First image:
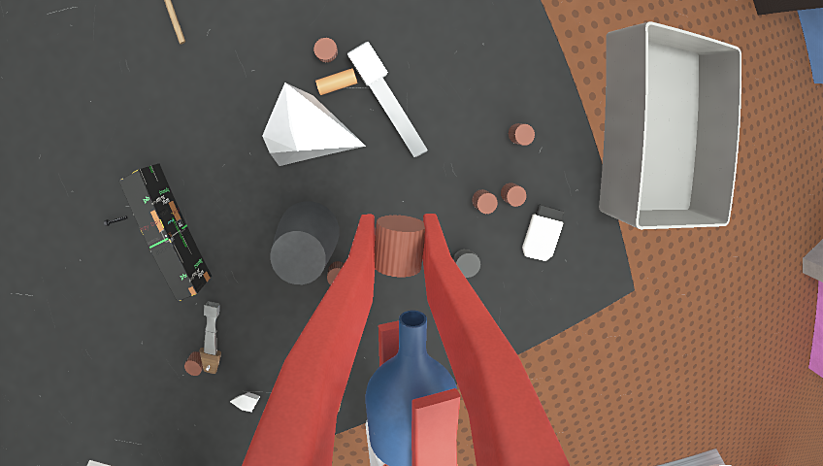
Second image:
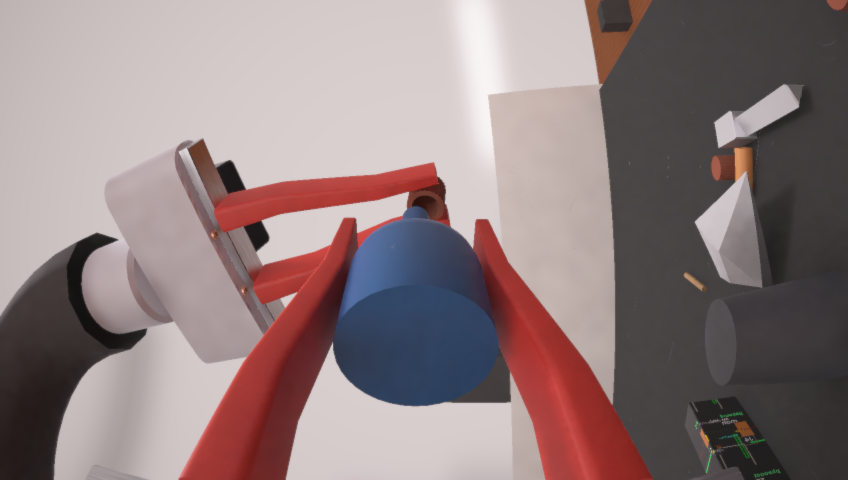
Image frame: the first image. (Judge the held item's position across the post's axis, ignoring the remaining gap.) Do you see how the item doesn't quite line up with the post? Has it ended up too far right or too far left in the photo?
It's ended up too far left.
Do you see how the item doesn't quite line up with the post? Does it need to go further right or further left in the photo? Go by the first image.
It needs to go further right.
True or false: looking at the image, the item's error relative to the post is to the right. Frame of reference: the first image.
False
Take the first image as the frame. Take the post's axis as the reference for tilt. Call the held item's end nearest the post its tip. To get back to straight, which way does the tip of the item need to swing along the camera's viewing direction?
Away from the camera
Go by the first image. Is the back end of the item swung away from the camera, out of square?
Yes
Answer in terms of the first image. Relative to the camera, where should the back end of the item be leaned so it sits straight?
Toward the camera
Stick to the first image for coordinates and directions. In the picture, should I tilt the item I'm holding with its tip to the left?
No
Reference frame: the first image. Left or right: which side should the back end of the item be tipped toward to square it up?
Left
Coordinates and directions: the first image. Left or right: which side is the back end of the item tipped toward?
Right
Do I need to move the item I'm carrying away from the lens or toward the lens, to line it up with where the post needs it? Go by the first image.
I need to move it toward the lens.
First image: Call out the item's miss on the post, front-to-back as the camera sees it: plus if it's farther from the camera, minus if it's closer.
+2.8 mm
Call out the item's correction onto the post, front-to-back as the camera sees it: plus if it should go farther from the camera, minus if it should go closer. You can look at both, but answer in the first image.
-2.8 mm
